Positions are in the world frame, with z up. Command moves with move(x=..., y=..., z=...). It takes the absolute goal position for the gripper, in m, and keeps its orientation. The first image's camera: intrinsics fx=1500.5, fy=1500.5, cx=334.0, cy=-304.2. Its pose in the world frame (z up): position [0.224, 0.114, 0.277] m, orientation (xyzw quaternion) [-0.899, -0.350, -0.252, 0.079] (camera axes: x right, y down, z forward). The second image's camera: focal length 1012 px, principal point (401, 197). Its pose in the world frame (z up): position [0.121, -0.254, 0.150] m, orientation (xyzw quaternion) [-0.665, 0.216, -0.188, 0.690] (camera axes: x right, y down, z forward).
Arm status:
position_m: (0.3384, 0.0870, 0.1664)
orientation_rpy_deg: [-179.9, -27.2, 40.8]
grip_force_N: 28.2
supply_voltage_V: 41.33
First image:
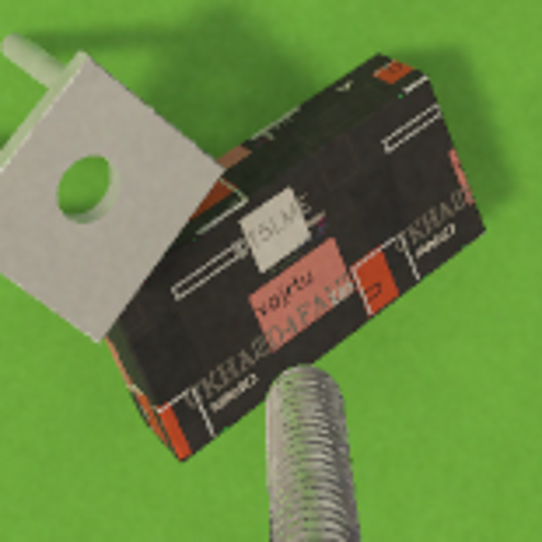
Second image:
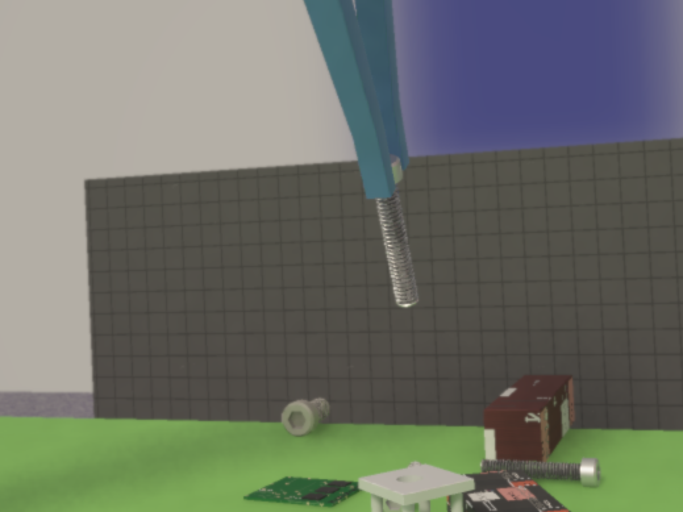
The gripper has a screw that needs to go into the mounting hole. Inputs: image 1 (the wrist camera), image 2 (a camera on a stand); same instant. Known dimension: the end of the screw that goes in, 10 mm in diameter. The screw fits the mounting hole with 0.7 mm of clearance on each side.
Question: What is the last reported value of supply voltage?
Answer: 41.33 V
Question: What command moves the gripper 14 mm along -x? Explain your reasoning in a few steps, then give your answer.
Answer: Now at (0.3384, 0.0870, 0.1664)
Move by (-0.0140, 0.0000, 0.0000)
x: 0.3384 - 0.0140 = 0.3244
y: 0.0870 + 0.0000 = 0.0870
z: 0.1664 + 0.0000 = 0.1664
Answer: move(x=0.3244, y=0.0870, z=0.1664)
